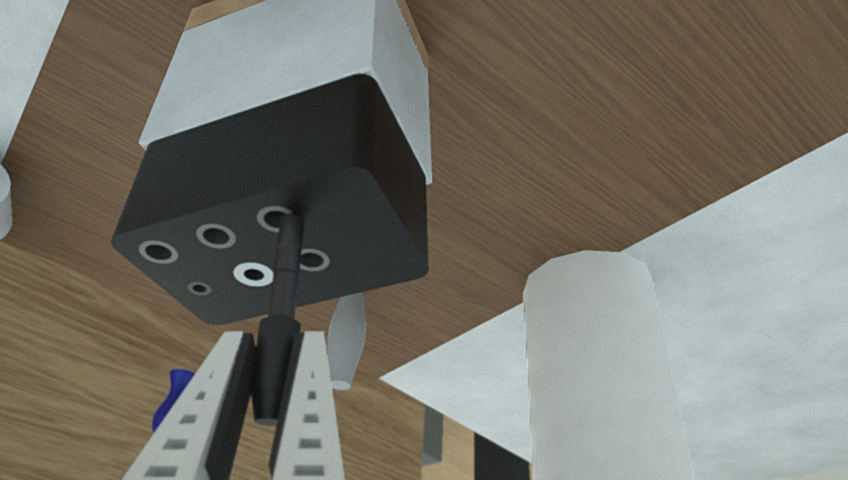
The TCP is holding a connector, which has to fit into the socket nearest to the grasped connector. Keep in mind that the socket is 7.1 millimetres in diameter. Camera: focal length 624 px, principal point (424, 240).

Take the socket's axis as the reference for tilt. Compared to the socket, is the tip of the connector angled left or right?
Left.
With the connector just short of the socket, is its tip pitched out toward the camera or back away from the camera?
Out toward the camera
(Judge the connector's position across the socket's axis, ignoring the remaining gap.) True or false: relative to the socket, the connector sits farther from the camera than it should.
False
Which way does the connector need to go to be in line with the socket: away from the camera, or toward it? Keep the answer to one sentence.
It needs to go away from the camera.
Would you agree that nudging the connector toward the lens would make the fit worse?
Yes
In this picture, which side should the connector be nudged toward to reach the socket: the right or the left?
It should be nudged toward the left.
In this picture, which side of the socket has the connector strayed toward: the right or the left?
It has strayed toward the right.
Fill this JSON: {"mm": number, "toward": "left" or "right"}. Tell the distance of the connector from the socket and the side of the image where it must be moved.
{"mm": 3.9, "toward": "left"}
